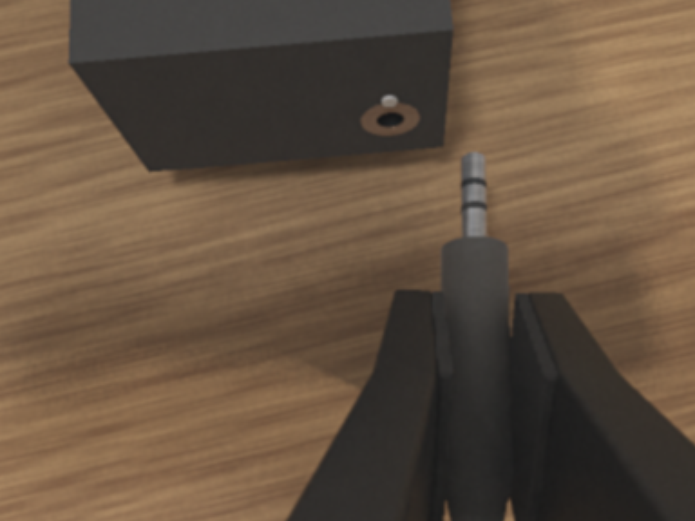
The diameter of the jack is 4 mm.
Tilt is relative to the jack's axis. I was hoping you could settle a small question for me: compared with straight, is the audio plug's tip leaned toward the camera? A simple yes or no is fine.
No
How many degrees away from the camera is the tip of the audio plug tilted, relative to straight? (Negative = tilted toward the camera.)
2°
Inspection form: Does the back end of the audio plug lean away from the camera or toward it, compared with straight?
The back end leans 2° toward the camera.
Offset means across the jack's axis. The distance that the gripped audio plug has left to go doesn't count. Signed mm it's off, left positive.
-11.0 mm
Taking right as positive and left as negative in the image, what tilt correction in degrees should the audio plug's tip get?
-6°
